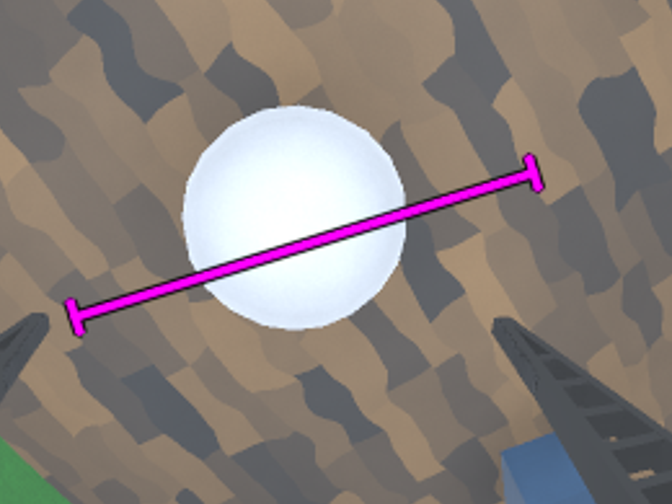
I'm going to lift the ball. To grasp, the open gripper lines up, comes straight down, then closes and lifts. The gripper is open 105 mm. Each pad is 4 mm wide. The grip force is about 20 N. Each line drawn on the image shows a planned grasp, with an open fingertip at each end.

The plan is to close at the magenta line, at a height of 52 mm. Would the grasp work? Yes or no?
No
